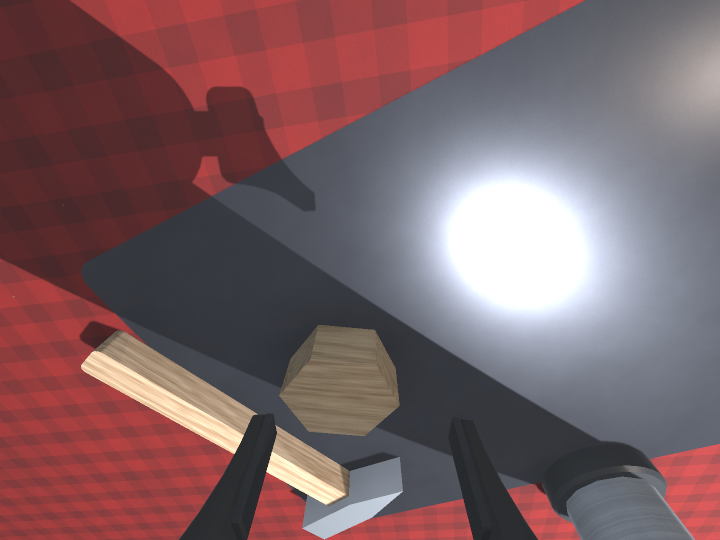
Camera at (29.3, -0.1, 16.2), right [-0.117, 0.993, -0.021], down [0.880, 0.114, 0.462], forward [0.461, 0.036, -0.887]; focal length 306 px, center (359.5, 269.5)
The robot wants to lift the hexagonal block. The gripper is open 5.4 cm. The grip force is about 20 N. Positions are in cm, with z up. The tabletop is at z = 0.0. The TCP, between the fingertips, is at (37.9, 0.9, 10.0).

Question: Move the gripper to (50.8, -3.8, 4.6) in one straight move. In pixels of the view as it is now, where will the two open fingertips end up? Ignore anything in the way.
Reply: (228, 468) and (310, 470)

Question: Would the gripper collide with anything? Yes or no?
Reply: No

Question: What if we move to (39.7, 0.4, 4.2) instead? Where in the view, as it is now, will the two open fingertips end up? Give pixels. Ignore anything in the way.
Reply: (297, 341) and (403, 343)

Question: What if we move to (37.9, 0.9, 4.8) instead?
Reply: (305, 321) and (422, 323)

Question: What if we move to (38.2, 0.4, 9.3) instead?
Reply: (267, 408) and (429, 412)

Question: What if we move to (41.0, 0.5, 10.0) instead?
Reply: (265, 478) and (416, 482)
